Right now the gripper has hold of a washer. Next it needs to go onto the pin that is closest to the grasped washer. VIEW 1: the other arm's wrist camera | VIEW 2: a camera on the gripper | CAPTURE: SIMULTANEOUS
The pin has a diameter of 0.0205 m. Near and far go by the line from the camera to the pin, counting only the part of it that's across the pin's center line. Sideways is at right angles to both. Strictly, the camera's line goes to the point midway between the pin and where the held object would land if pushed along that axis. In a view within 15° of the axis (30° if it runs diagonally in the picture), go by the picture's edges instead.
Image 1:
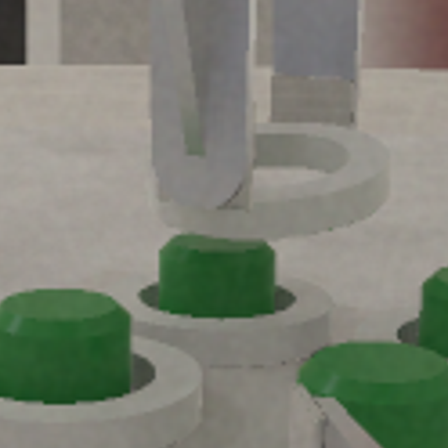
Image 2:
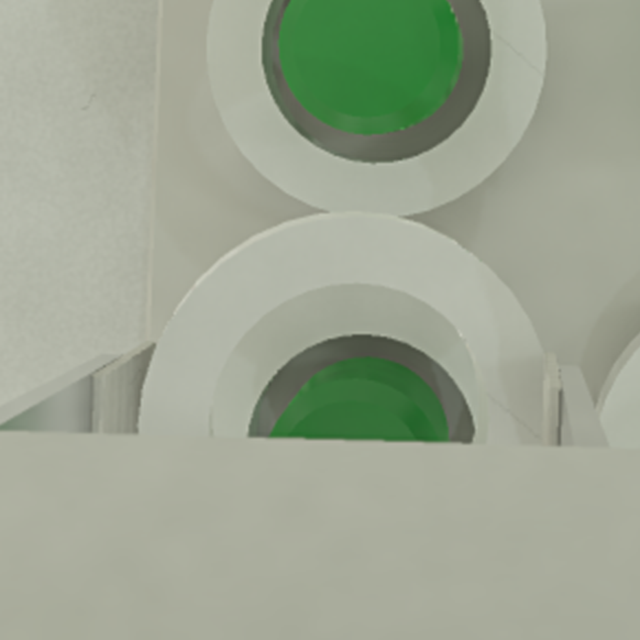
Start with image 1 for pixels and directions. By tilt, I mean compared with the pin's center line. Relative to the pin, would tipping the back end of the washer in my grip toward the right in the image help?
Yes

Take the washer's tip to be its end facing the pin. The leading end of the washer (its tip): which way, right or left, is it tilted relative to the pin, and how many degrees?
Right, 4.7°

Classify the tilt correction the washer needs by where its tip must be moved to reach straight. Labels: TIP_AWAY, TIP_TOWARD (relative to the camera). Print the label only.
TIP_TOWARD

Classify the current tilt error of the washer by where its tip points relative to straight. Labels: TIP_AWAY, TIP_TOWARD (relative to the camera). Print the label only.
TIP_AWAY

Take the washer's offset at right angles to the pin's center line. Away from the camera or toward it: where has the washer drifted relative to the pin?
Toward it

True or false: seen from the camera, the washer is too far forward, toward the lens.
True
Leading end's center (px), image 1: (269, 194)
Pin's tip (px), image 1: (218, 240)
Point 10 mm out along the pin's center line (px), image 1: (219, 184)
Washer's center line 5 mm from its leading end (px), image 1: (267, 166)
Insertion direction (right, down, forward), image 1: [-0.01, 0.99, 0.14]
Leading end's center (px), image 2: (347, 406)
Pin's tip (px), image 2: (350, 474)
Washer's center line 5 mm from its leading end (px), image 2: (350, 418)
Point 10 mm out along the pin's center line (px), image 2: (338, 502)
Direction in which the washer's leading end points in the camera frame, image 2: [-0.18, 0.00, 0.98]
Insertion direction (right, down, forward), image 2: [0.00, 0.01, 1.00]
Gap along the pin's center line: 9 mm
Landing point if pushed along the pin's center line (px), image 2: (358, 387)
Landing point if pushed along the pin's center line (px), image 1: (267, 248)

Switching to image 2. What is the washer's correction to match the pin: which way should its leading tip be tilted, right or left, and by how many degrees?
Right, 9.7 degrees
